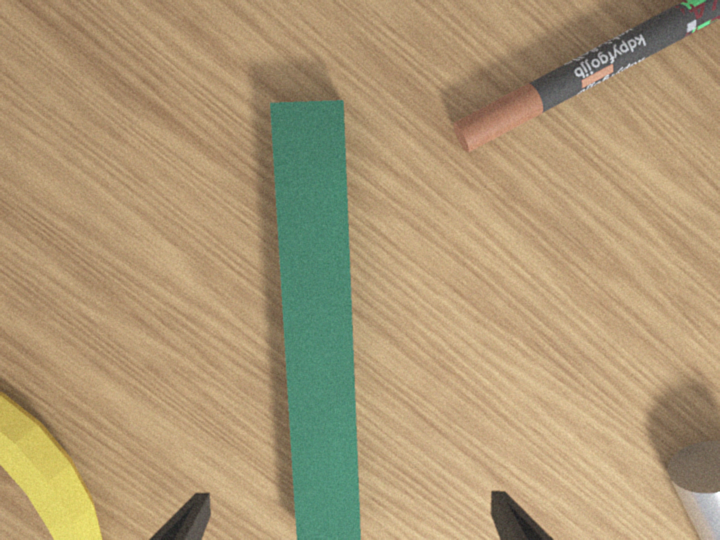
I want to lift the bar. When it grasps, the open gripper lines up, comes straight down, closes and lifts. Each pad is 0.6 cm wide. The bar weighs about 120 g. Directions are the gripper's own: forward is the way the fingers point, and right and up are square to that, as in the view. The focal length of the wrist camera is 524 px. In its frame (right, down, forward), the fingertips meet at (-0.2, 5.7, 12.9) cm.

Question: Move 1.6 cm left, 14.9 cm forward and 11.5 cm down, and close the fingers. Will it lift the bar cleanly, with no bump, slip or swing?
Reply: Yes

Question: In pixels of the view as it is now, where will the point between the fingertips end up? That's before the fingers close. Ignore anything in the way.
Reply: (321, 532)

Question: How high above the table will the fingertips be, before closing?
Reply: 0.7 cm
